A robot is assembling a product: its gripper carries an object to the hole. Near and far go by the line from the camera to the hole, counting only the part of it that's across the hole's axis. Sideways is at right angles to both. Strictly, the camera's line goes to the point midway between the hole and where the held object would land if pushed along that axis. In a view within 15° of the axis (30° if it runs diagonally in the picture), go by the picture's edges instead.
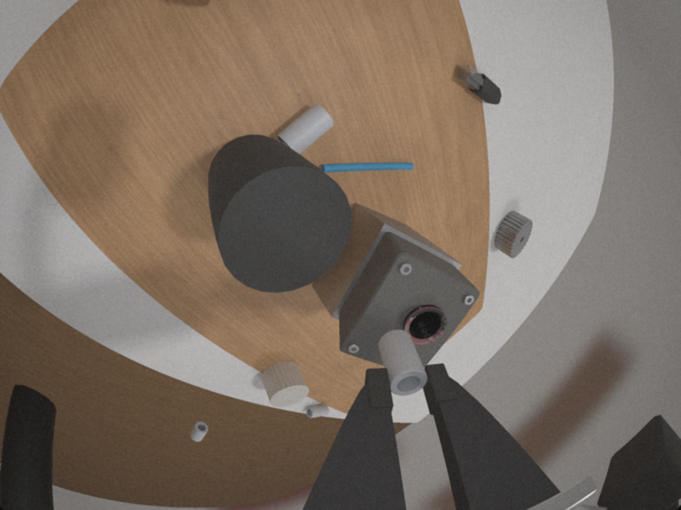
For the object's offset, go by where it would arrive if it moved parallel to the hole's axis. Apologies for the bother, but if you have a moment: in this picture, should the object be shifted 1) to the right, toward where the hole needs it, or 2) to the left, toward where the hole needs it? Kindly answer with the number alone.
1
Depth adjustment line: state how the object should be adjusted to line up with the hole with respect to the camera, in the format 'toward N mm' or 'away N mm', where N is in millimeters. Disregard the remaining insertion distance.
away 7 mm
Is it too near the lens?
Yes
